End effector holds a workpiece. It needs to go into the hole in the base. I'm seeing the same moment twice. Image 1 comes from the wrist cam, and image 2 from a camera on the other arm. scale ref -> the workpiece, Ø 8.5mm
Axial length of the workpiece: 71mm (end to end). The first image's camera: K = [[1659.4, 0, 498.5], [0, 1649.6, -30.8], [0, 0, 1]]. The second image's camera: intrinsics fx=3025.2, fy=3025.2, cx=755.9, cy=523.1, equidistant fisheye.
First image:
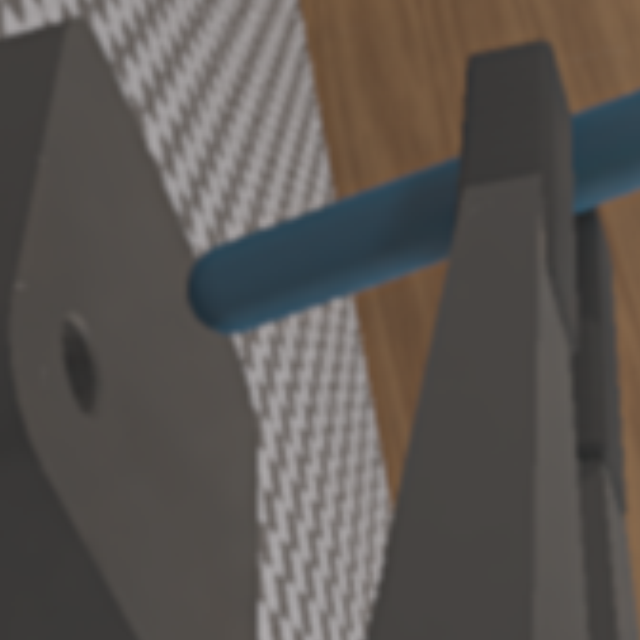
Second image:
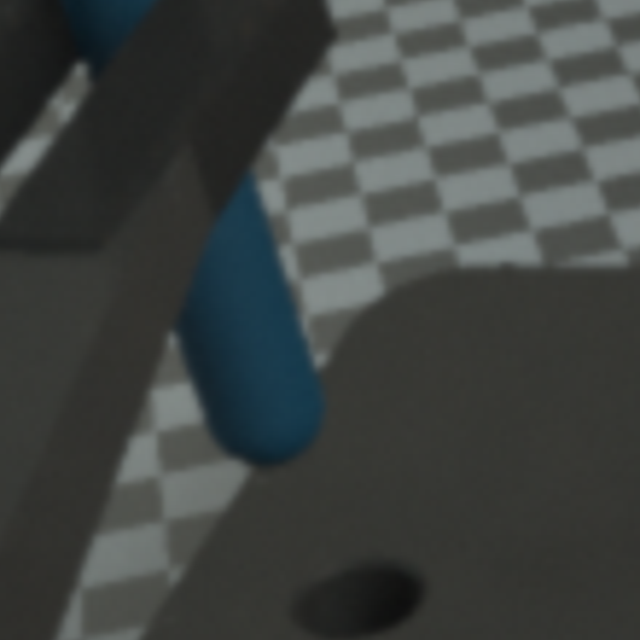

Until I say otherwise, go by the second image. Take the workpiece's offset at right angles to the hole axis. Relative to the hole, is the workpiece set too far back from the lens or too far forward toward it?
Too far back from the lens, 2 mm.
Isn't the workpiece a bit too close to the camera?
No
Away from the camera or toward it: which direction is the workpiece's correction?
Toward the camera.
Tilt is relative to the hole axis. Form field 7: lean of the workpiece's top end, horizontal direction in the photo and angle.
Left, 5°
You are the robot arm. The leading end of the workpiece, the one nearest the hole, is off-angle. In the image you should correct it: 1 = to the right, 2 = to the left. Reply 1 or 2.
2
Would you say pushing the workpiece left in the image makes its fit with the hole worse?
Yes
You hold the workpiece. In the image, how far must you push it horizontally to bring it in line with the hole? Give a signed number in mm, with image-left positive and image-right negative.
-3 mm
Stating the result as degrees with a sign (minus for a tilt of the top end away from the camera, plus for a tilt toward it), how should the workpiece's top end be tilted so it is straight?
+3°
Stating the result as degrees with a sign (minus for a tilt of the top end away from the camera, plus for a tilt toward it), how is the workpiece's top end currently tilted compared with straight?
-3°
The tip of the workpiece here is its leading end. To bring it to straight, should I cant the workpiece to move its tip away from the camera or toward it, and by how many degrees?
Tip away from the camera, 3°
